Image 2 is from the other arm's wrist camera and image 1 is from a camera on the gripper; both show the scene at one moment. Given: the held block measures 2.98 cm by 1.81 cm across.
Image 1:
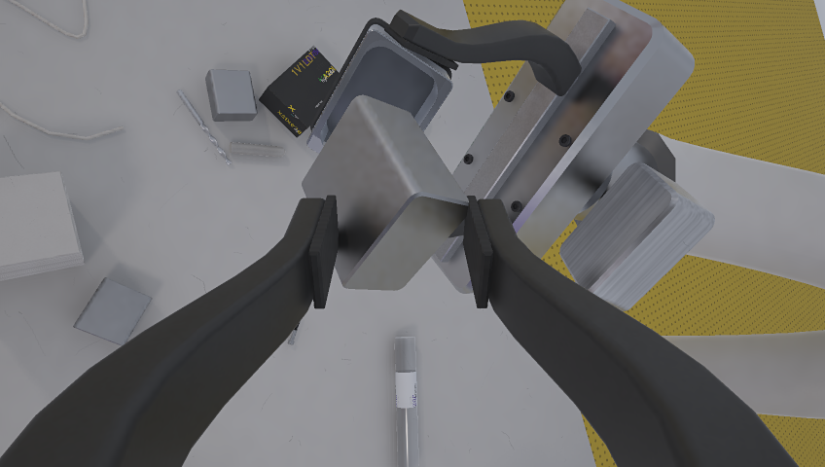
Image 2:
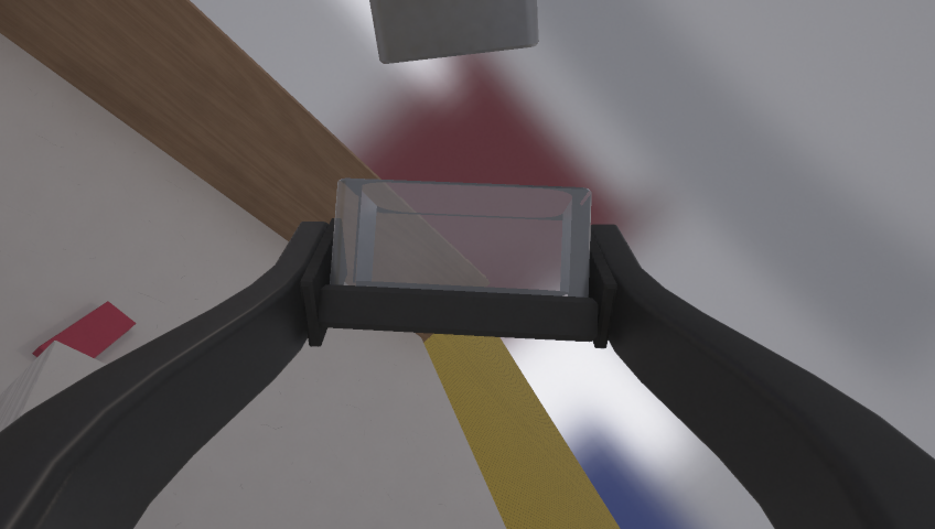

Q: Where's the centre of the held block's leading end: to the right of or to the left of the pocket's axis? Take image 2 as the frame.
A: left
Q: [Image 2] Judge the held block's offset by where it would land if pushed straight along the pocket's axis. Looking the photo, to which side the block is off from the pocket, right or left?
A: Left
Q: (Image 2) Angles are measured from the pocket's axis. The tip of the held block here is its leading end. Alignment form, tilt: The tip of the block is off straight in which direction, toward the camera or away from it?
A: The tip is off straight by 31.8° away from the camera.
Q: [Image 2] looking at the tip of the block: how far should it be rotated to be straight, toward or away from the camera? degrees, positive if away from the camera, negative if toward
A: -31.8°
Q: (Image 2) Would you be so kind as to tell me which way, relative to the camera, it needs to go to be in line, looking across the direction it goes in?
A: Toward the camera
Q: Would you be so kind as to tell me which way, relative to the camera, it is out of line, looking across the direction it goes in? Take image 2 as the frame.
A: Away from the camera
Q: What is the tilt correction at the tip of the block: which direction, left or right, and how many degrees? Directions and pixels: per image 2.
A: Left, 9.6°
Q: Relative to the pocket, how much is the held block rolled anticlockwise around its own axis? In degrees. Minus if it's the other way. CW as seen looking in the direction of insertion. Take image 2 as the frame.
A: 1.2
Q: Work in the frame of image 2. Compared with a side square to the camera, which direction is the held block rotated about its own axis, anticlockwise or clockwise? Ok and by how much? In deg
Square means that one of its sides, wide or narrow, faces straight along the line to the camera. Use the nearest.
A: clockwise, 2.0 degrees
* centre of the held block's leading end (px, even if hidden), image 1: (355, 150)
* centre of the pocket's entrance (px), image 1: (378, 115)
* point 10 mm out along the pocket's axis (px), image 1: (376, 124)
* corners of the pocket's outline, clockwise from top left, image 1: (373, 37), (445, 86), (381, 183), (313, 143)
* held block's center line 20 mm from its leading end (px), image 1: (385, 206)
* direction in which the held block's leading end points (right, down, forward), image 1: [-0.40, -0.73, 0.55]
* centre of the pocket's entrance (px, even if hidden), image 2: (467, 202)
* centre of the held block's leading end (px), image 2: (459, 51)
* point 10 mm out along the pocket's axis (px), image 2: (470, 149)
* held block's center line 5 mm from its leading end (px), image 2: (456, 23)
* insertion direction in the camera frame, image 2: [-0.05, 0.99, -0.10]
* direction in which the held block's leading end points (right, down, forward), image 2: [0.11, 0.89, 0.44]
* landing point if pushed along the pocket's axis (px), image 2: (451, 205)
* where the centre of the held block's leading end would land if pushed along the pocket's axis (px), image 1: (362, 118)
